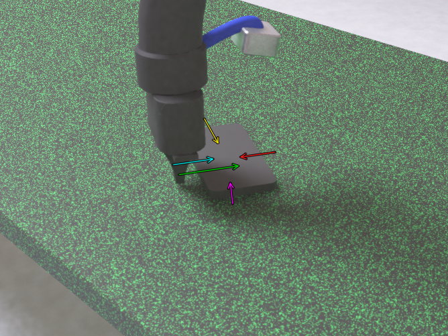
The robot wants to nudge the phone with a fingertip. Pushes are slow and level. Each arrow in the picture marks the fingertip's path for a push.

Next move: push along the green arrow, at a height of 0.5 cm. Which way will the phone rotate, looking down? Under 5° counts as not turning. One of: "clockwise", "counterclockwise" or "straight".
counterclockwise
